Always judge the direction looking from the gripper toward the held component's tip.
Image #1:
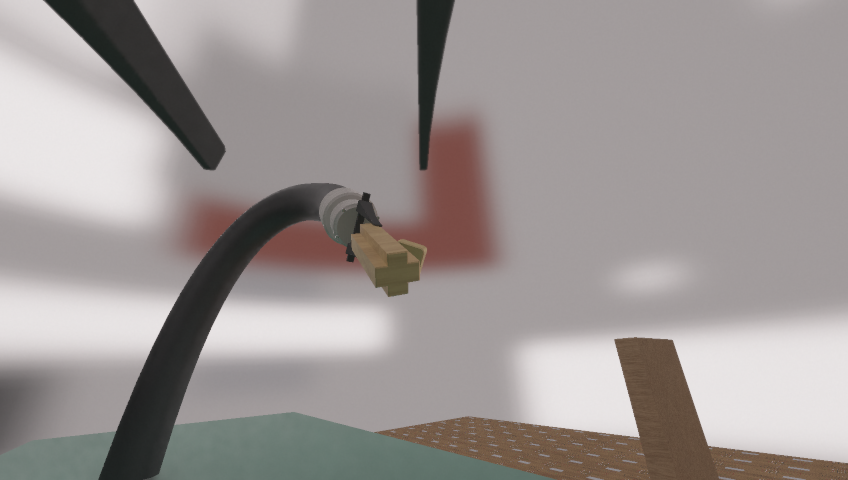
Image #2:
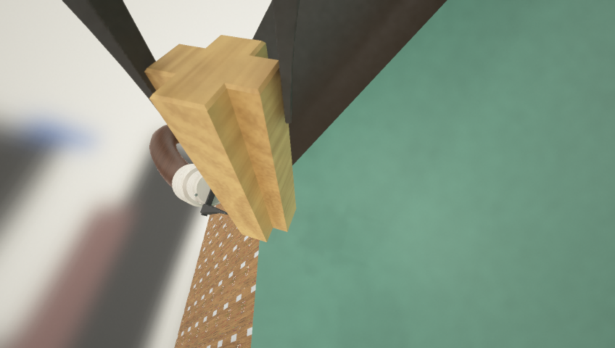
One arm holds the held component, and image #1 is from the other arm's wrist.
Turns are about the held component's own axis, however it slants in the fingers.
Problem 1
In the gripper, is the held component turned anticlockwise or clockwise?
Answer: clockwise
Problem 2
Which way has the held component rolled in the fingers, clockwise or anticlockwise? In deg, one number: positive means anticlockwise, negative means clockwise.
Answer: -17
